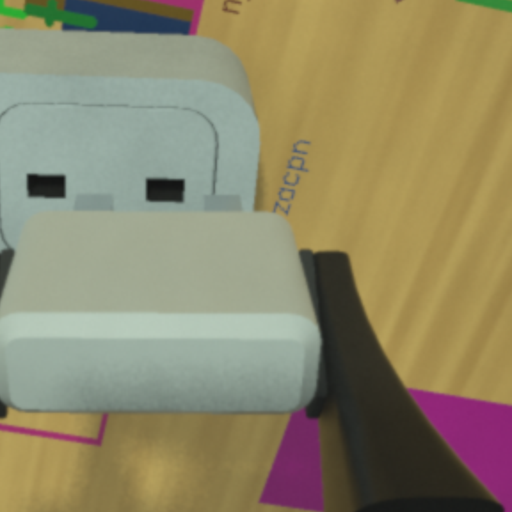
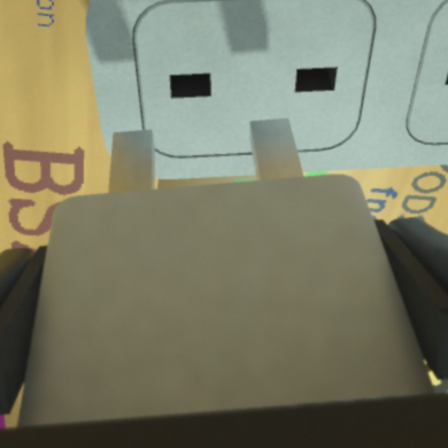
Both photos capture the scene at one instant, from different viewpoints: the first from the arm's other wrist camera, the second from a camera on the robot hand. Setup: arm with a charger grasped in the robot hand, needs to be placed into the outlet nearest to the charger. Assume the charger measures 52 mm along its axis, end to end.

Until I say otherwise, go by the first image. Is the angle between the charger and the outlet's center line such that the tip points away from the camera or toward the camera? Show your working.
Tip at (158, 203)
50 mm back along its center line: (155, 365)
If it were straight, that would be at (157, 380)
The difference has a component of 14.8 px toward the camera
At about 6.16 px/mm, that's 14.8 / 6.16 = 2.4 mm
Its tail end leans asin(2.4 / 50) = 3° that way, so its tip points away from the camera
=> Away
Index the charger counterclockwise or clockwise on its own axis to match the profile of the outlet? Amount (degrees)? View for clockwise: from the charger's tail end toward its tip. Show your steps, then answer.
Across its tip, its midline runs from (77, 203) to (239, 204)
Matched to the outlet, that would run from (77, 200) to (239, 207)
So it's rolled about 2° counterclockwise
=> Clockwise, 2 degrees
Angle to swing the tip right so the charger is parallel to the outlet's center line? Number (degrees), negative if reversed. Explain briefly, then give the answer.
Tip at (158, 203)
50 mm back along its center line: (155, 365)
If it were straight, that would be at (157, 380)
The difference has a component of 3.7 px left
At about 7.76 px/mm, that's 3.7 / 7.76 = 0.5 mm
Its tail end leans asin(0.5 / 50) = 1° that way, so its tip points right
=> -1
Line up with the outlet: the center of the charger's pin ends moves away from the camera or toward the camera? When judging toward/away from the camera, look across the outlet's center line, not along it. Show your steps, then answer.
The first image: tip at (158, 203), outlet at (105, 188)
The second image: tip at (201, 132), outlet at (253, 82)
Let g be the gap along the axis, d the offset away from the first image's camera, and s the offset to the right in the first image
s ≈ 9.6 mm
In the first image it looks 1.6 mm out along the axis: 0.44 g + 0.89 d - 0.06 s = 1.6
In the second image it looks 6.1 mm out along the axis: 0.54 g - 0.82 d - 0.2 s = 6.1
Solving: g = 10.6 mm, d = -2.8 mm
=> Away
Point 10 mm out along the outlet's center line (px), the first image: (102, 213)
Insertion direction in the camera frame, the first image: [0.00, -0.55, 0.84]
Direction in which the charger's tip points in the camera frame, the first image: [0.01, -0.51, 0.86]
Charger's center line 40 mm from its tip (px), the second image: (221, 355)
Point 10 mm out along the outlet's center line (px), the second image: (260, 115)
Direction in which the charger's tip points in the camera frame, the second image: [-0.07, -0.67, 0.74]
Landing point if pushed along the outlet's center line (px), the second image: (198, 97)
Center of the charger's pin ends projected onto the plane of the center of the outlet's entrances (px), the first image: (158, 178)
